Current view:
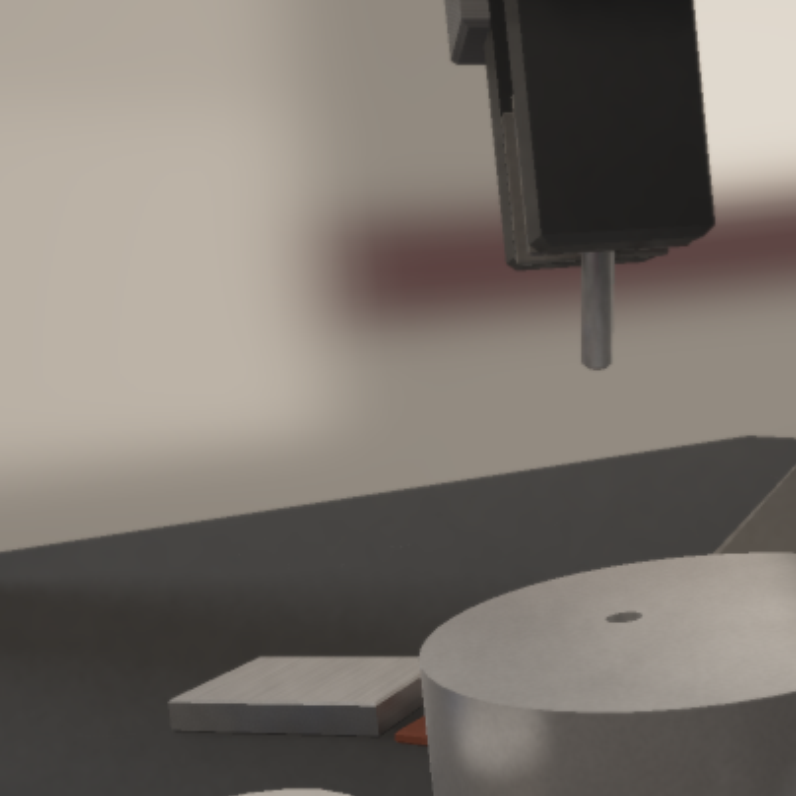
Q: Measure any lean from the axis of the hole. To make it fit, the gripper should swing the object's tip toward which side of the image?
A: Right

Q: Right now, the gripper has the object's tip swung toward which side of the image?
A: Left

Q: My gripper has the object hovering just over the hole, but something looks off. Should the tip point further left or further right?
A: Further right.

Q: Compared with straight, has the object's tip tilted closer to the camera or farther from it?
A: Farther from the camera.

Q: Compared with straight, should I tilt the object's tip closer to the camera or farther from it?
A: Closer to the camera.

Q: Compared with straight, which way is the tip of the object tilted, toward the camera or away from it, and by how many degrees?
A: Away from the camera, 22.4°
